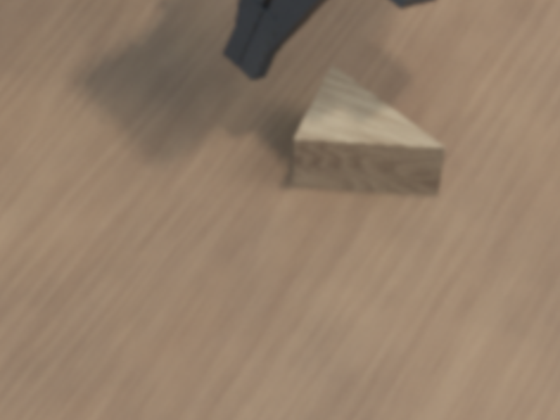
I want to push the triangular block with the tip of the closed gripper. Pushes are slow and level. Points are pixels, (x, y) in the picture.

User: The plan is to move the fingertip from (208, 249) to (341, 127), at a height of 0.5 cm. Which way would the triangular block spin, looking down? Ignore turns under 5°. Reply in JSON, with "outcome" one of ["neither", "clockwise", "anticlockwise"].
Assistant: {"outcome": "clockwise"}
